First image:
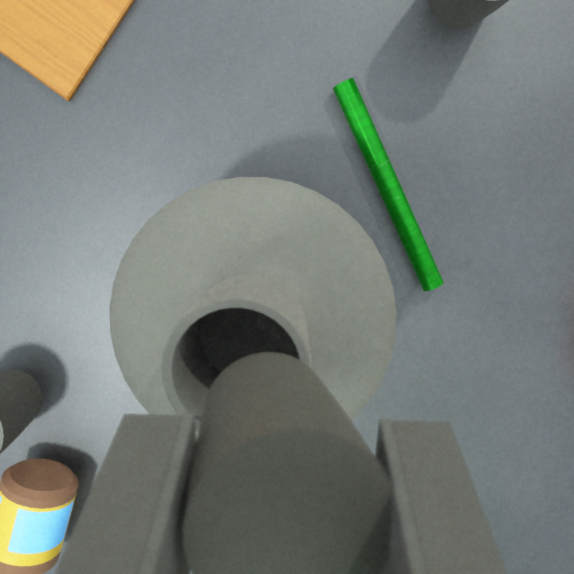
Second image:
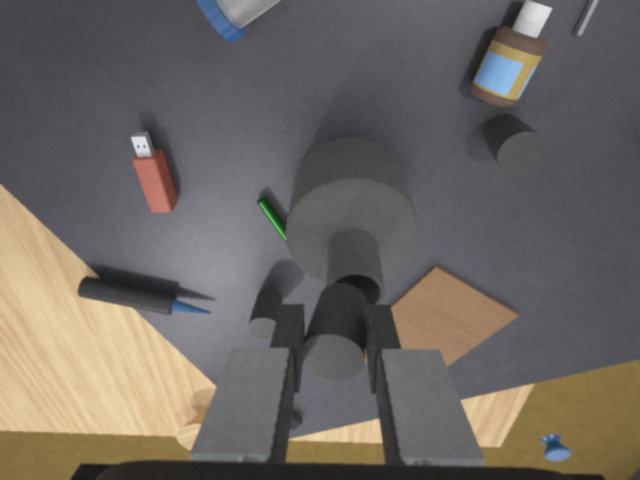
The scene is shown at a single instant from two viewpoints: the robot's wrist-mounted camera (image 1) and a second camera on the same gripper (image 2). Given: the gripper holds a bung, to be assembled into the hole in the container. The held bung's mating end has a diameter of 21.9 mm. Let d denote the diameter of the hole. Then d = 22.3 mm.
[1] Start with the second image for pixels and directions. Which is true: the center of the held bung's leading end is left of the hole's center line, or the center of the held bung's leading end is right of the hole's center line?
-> left
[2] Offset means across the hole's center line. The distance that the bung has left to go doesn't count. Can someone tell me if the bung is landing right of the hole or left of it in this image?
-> It's landing left of it.
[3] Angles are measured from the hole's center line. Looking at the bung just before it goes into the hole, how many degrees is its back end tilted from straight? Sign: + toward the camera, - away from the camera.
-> +4°
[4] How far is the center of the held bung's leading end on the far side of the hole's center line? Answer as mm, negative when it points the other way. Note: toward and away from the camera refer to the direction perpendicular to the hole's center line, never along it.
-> -4.1
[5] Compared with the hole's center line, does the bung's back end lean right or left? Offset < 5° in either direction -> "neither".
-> left
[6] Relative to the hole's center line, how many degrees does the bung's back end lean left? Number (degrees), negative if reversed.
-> +8
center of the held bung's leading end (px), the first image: (266, 411)
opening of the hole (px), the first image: (236, 371)
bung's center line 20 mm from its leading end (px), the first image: (281, 478)
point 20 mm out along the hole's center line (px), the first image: (222, 413)
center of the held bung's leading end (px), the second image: (342, 301)
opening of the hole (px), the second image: (355, 293)
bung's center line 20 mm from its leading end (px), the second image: (336, 336)
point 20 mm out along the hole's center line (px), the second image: (357, 328)
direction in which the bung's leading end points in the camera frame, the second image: [0.17, -0.54, 0.83]
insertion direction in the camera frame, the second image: [0.03, -0.60, 0.80]
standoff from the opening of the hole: 8.5 mm
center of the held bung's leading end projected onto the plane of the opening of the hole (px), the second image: (342, 287)
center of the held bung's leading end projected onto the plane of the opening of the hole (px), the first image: (269, 393)
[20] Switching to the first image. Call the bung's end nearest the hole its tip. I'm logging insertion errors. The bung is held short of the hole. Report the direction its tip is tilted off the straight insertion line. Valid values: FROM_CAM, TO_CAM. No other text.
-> TO_CAM
